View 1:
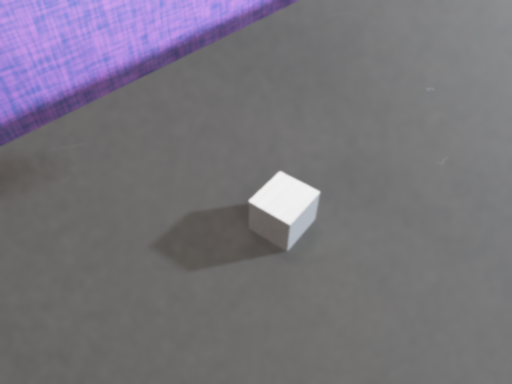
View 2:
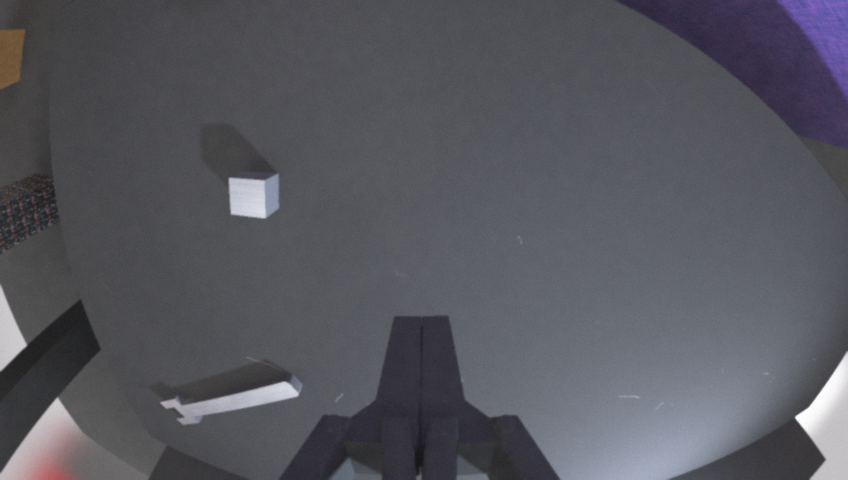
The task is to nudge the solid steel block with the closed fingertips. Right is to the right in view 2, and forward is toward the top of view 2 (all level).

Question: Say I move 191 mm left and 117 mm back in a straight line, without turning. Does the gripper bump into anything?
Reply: No.
